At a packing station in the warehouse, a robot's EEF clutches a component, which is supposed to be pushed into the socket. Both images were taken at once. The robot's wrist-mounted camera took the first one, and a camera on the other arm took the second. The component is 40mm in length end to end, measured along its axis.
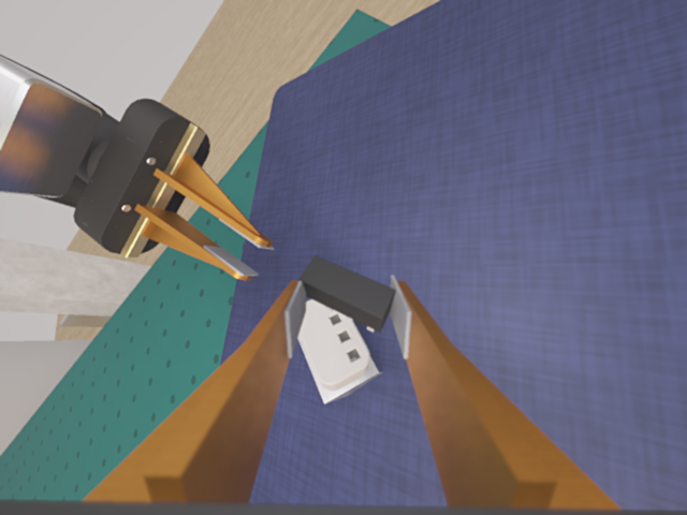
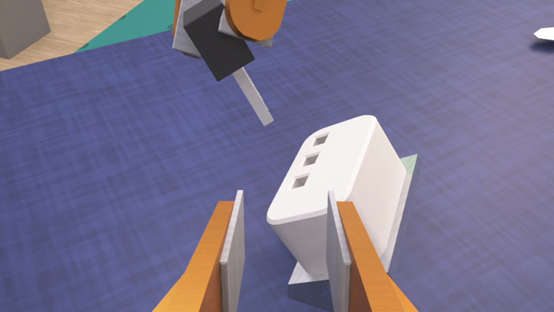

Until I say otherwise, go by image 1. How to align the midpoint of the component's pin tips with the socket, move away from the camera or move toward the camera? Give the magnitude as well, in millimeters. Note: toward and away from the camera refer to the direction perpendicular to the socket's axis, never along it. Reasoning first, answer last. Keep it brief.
Image 1: leading end at [350, 317], socket at [344, 336]
Image 2: leading end at [262, 111], socket at [309, 159]
Let g be the gap along the axis, d the offset away from image 1's camera, and s the offset to the right in image 1
s ≈ 4.2 mm
In image 1 it looks 9.0 mm out along the axis: 0.3 g + 0.95 d - 0.04 s = 9.0
In image 2 it looks 22.8 mm out along the axis: 0.91 g - 0.21 d + 0.37 s = 22.8
Solving: g = 23.8 mm, d = 2.1 mm
Answer: toward, 2.1 mm

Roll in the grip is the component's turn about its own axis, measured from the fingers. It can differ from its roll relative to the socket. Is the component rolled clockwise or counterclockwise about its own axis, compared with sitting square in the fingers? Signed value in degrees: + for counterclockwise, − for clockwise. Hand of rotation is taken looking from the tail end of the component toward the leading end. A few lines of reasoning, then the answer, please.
Across its leading end, its midline runs from [327, 306] to [374, 328]
Square in the fingers, that would run from [324, 317] to [377, 316]
So it's rolled about 27° clockwise
Answer: -27

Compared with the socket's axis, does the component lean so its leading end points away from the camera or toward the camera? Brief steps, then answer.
If it were straight, the component would be seen about 21° from end-on
It's seen about 19° from end-on
Its tail end leans 21 - 19 = 2° toward the camera, so its leading end points away from the camera
Answer: away

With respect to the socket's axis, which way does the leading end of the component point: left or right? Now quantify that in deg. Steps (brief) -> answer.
Leading end at [350, 317]
30 mm back along its center line: [347, 294]
If it were straight, that would be at [350, 291]
The difference has a component of 2.7 px left
At about 2.35 px/mm, that's 2.7 / 2.35 = 1.1 mm
Its tail end leans asin(1.1 / 30) = 2° that way, so its leading end points right
Answer: right, 2°

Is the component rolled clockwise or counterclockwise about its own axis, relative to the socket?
counterclockwise

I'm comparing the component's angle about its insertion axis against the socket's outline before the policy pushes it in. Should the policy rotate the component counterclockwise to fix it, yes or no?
No.

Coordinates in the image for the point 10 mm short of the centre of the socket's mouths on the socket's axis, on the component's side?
[343, 330]

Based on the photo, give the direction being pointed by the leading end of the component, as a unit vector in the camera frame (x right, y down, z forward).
[0.07, 0.52, 0.85]

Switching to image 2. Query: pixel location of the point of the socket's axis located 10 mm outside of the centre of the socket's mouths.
[295, 138]

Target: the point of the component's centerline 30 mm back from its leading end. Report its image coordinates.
[216, 35]

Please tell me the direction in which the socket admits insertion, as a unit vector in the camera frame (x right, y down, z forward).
[0.53, 0.75, 0.39]

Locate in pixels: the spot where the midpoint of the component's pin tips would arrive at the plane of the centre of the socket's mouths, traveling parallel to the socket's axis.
[298, 163]

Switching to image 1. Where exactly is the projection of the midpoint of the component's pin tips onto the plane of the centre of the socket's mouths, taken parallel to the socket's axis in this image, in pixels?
[351, 331]

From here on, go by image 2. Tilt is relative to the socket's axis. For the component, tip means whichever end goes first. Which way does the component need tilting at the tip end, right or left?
Right
